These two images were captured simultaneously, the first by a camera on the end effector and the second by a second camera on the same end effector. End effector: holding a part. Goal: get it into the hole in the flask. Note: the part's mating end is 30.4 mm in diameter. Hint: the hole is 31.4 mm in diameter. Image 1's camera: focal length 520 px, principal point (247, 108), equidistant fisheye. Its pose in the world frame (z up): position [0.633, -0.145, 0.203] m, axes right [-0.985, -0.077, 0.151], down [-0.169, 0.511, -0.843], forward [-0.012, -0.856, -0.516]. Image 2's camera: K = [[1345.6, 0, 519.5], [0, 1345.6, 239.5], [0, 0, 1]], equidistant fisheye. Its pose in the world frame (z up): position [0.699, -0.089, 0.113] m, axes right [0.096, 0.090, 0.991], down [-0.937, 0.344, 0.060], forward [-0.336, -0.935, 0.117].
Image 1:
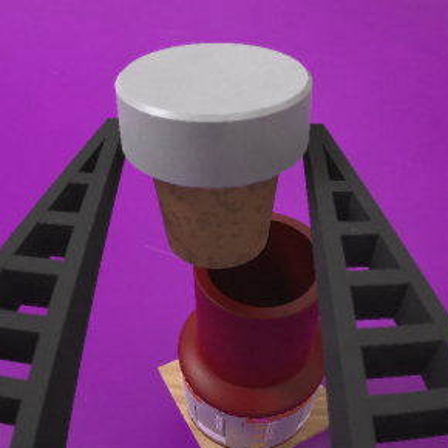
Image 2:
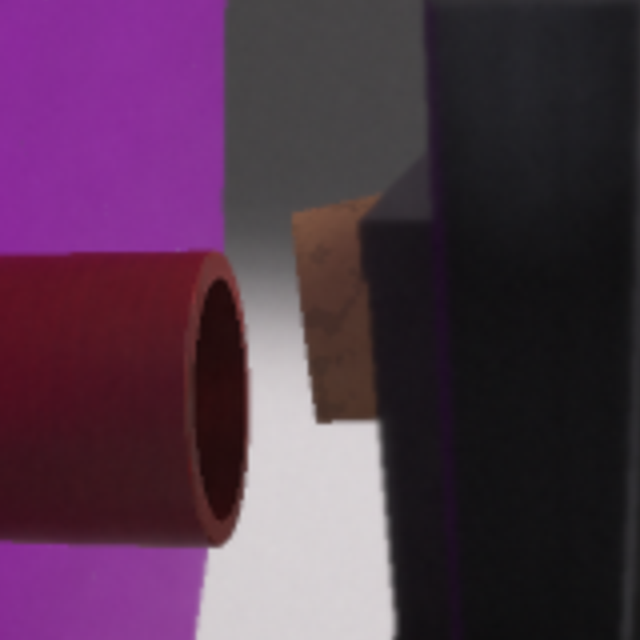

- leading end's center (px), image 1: (217, 234)
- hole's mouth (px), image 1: (262, 260)
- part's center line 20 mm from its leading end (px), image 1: (215, 169)
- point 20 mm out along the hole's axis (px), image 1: (266, 211)
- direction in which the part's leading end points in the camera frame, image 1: [-0.01, 0.90, 0.43]
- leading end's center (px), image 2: (303, 318)
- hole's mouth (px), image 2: (222, 399)
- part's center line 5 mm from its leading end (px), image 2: (344, 313)
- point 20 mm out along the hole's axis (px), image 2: (376, 398)
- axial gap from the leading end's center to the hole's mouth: 11.9 mm
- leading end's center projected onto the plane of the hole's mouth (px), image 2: (209, 319)
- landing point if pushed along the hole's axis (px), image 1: (217, 262)
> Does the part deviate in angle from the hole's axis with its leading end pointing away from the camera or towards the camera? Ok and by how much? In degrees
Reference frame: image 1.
10° towards
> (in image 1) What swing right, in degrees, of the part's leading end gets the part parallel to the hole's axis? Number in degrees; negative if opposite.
-2
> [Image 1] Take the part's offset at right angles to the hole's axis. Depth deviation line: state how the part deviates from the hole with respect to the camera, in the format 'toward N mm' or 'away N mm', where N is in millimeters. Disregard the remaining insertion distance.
toward 1.4 mm
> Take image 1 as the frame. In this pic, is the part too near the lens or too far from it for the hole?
Too near
